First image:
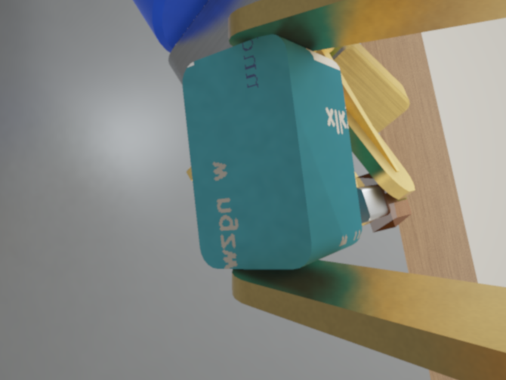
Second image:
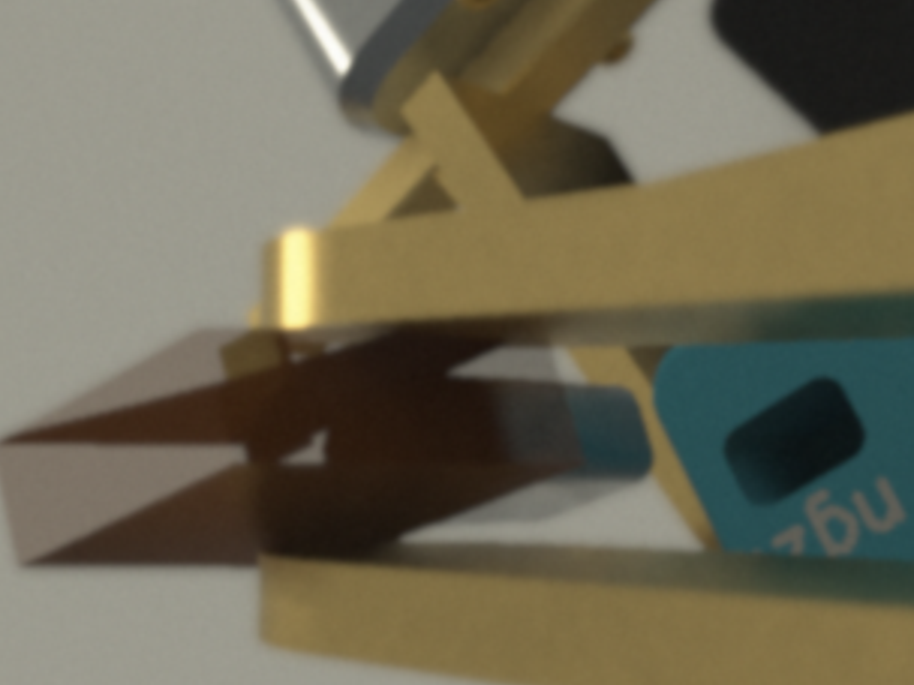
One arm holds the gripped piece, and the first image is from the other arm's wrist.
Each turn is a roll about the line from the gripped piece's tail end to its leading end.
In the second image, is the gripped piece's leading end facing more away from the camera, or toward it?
away
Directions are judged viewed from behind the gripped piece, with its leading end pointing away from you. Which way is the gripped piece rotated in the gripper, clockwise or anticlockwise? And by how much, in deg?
anticlockwise, 20°
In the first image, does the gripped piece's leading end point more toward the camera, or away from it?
toward
